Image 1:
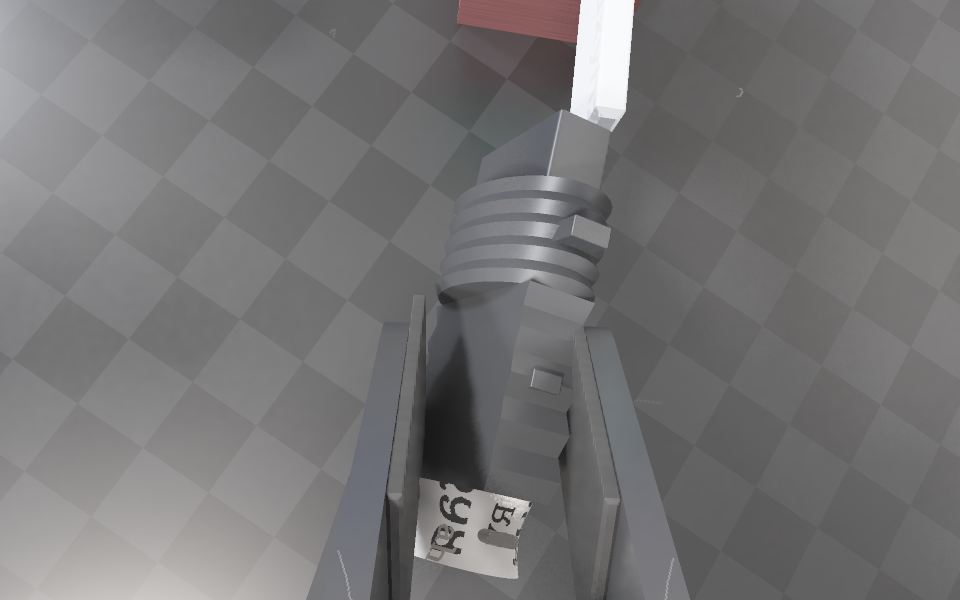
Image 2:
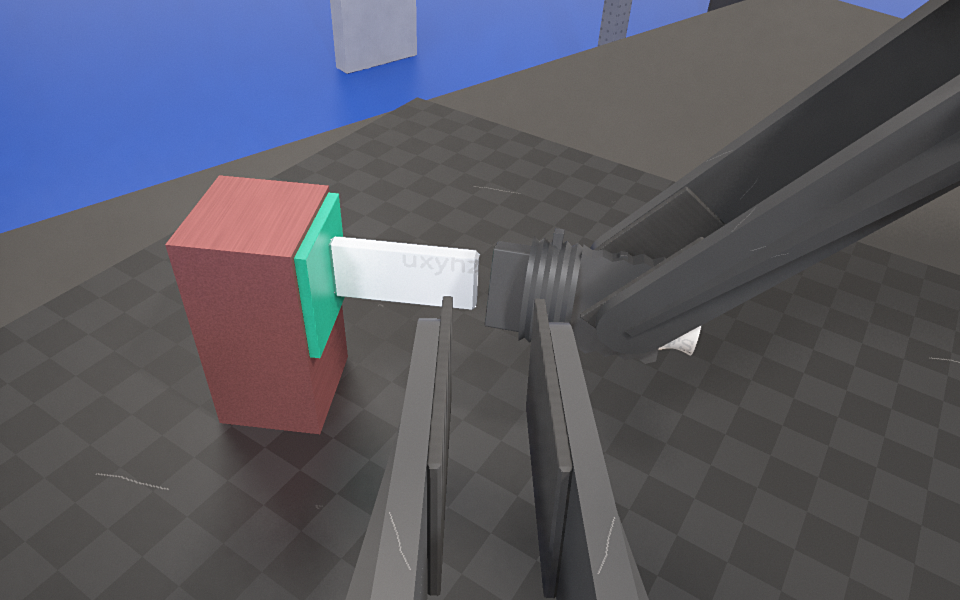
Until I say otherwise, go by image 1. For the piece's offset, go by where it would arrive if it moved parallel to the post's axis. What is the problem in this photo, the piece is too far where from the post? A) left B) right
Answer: A
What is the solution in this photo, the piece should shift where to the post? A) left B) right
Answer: B
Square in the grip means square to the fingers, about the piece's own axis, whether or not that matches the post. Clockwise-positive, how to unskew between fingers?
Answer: -25°
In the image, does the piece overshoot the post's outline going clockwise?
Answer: Yes.
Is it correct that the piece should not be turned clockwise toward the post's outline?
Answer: Yes
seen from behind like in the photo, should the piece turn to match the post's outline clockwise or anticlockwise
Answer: anticlockwise
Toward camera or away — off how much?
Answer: 8.8 mm toward the camera.
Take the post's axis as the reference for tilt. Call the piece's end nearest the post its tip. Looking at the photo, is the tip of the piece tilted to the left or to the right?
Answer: To the right.
